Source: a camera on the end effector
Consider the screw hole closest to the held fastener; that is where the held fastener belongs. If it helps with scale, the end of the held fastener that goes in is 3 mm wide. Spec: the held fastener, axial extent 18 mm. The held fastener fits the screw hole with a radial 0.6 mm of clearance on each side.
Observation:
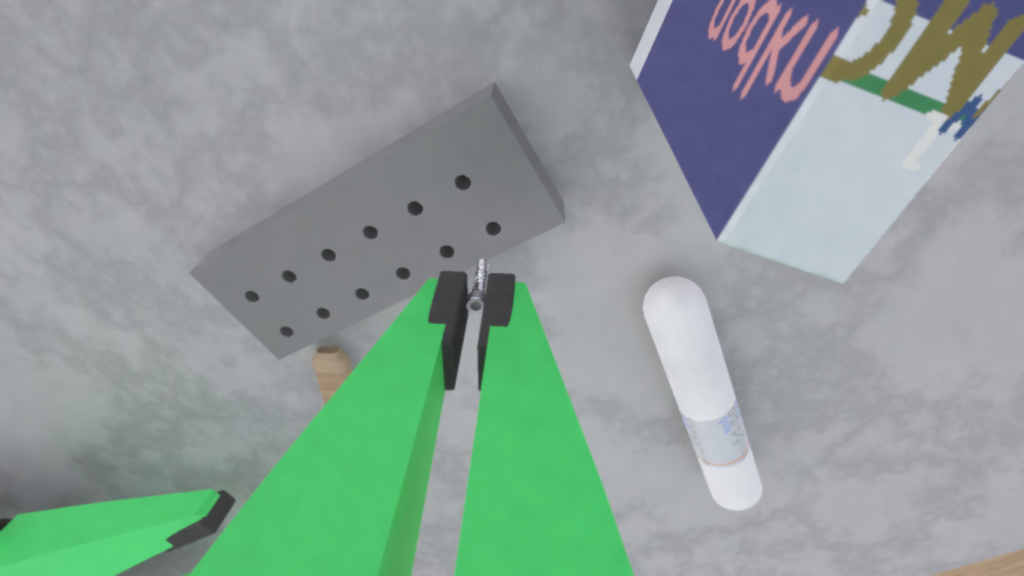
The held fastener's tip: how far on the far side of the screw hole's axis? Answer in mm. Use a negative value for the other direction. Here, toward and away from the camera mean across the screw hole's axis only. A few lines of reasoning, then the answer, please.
Tip at (483,263), screw hole at (493,229)
Gap along the axis ≈ 19.0 mm
Pushed straight in, it lands at (489,226)
Its miss has a component of 1.5 px nearer to the camera
Scale that way ≈ 3.24 px/mm
Offset = 1.5 / 3.24 = 0.5 mm
Final answer: -0.5
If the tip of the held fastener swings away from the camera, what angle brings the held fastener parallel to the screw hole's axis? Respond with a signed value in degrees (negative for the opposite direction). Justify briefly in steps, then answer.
If it were straight, the held fastener would be seen about 32° from end-on
It's seen about 32° from end-on
Its back end leans 32 - 32 = 0°
Final answer: 0
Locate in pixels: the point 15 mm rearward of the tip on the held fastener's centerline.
(477,298)
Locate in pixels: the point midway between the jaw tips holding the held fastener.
(478,294)
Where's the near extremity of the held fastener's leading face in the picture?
(484,258)
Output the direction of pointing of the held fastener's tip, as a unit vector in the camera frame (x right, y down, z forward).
[0.05, -0.56, 0.83]
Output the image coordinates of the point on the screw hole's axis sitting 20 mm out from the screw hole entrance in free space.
(486,267)
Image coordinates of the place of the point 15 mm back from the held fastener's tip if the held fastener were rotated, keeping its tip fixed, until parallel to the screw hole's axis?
(476,298)
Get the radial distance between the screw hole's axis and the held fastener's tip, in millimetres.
1.1 mm
